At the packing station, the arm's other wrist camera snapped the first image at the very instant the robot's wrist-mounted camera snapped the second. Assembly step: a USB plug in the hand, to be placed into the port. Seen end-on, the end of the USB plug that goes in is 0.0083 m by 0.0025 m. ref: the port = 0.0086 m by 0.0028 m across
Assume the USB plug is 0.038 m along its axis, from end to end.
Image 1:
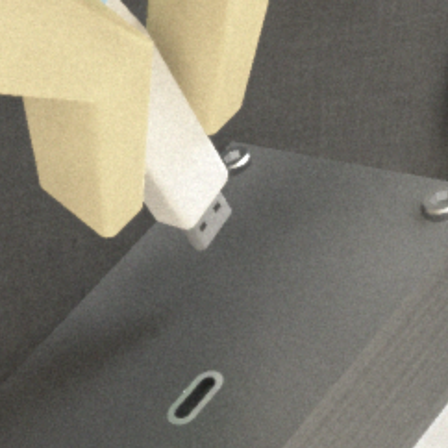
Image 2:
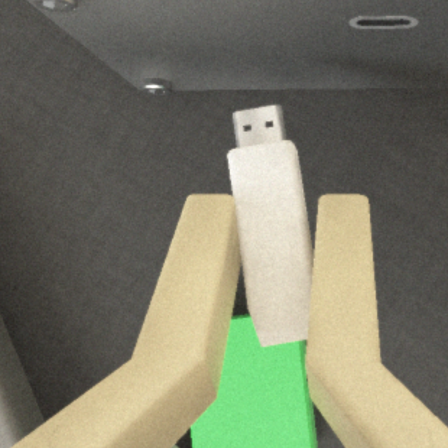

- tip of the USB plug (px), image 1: (213, 229)
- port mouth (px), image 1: (195, 397)
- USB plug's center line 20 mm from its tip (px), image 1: (150, 131)
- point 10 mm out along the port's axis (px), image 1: (170, 351)
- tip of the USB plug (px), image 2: (256, 109)
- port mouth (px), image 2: (383, 22)
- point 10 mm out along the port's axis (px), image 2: (383, 84)
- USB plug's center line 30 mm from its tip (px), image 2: (282, 289)
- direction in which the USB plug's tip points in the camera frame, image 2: [-0.17, -0.96, 0.21]
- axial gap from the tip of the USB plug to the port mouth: 11.2 mm
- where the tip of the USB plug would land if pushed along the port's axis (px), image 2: (259, 45)
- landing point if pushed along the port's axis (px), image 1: (236, 284)

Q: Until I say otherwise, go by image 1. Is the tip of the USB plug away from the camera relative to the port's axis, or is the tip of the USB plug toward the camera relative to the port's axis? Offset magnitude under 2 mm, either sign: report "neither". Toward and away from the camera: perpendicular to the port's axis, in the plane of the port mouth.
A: away

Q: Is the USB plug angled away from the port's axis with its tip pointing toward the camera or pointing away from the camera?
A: away

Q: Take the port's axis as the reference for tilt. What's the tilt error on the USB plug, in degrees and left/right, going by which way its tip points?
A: 8° right

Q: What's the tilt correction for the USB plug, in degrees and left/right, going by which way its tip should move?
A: 8° left

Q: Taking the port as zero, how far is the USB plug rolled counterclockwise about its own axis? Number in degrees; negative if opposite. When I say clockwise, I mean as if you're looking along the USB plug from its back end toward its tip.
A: -1

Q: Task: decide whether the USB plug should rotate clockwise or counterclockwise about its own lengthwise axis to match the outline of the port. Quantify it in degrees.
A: counterclockwise, 1 degree

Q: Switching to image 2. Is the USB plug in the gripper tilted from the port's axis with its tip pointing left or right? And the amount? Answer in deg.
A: left, 10 degrees

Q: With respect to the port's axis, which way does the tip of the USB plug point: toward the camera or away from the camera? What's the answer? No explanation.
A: away

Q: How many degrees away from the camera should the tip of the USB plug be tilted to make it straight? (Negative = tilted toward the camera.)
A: -2°
